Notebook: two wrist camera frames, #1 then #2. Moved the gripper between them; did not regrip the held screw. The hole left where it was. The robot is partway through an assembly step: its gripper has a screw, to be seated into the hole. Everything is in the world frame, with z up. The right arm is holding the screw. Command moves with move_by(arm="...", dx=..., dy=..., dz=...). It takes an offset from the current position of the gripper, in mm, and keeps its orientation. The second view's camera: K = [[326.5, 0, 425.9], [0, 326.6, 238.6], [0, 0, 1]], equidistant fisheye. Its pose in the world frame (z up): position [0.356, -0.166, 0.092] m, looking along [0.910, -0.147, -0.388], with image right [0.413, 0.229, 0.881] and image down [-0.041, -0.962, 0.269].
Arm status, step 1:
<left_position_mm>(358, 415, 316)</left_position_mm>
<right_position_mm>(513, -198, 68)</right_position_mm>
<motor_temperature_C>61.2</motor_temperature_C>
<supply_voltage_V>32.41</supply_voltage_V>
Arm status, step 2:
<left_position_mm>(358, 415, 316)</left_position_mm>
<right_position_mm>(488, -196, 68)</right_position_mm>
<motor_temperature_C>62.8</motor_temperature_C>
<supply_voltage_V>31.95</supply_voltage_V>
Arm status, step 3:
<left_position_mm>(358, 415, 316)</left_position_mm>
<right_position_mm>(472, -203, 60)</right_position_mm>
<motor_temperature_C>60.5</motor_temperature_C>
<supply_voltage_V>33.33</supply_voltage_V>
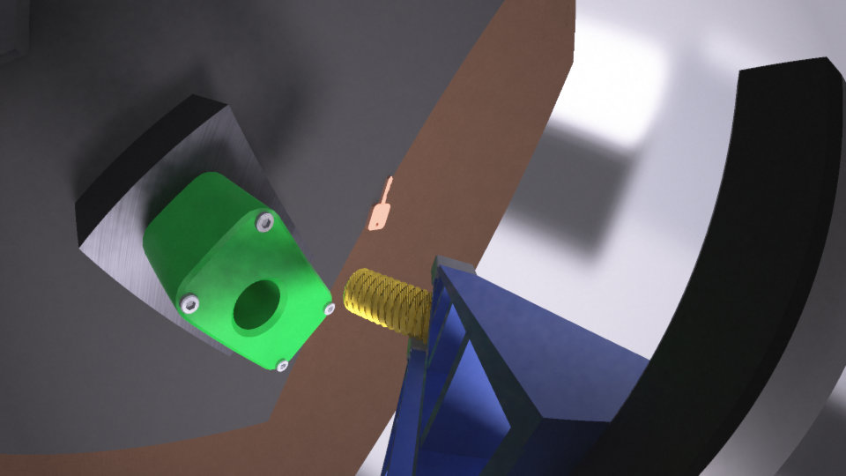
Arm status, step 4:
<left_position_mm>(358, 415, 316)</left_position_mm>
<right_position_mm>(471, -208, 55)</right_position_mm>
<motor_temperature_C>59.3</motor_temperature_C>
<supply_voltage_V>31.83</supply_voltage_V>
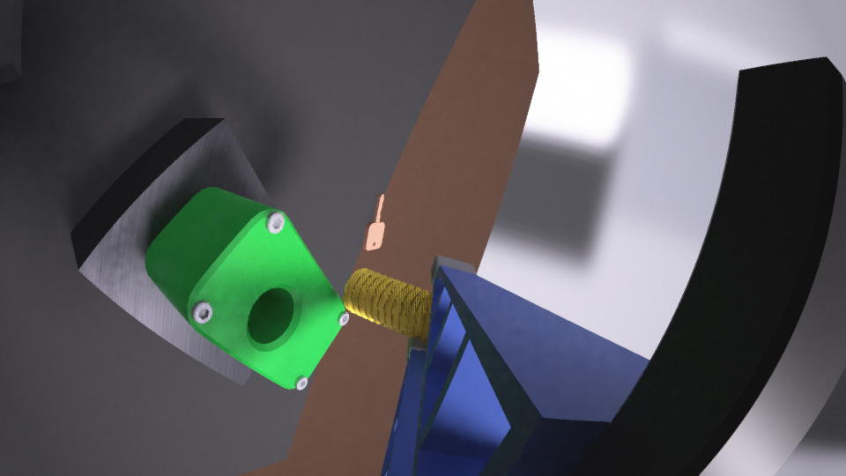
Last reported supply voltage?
31.83 V
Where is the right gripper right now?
(471, -208, 55)
